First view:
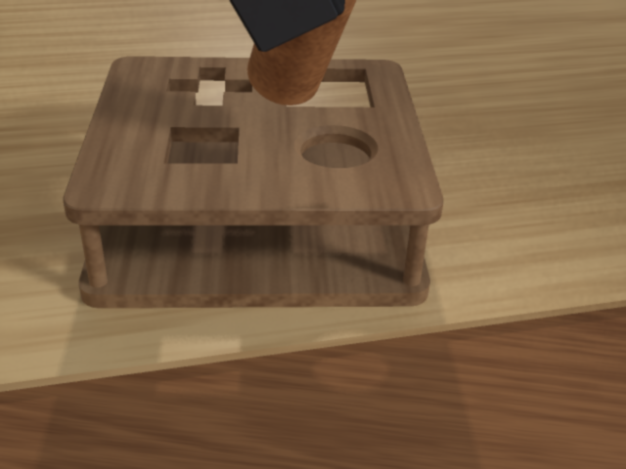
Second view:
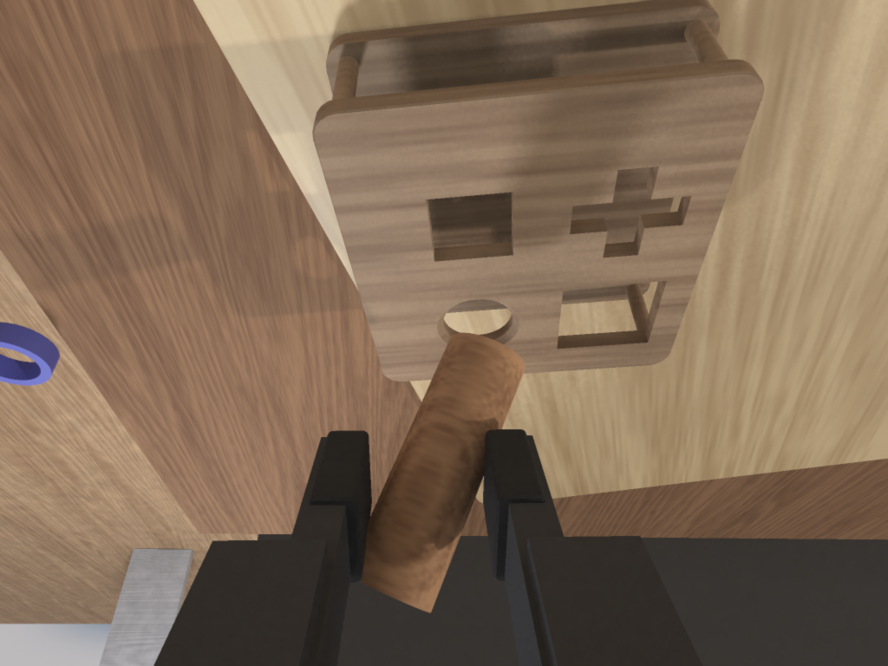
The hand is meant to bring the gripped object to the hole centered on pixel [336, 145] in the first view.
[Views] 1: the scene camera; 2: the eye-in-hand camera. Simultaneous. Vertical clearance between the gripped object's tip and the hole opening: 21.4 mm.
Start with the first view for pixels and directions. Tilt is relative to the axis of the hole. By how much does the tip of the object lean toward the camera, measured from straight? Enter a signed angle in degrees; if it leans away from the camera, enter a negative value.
-25°

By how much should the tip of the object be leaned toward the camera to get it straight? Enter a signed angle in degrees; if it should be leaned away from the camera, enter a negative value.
25°

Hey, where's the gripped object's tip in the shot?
[283, 74]

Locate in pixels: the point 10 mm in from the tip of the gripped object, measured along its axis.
[292, 51]

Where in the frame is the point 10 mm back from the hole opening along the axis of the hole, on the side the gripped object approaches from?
[338, 115]

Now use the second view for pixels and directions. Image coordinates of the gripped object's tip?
[487, 353]

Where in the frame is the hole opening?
[478, 326]

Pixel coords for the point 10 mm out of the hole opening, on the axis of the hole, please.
[480, 353]

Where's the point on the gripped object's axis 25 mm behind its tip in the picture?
[449, 444]

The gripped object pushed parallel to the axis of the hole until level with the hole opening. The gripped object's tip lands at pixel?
[482, 291]

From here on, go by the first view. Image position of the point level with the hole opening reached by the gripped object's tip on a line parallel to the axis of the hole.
[282, 142]

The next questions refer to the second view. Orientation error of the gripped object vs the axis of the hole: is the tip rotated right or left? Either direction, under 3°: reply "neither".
Right

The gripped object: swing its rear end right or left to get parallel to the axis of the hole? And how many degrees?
25° right
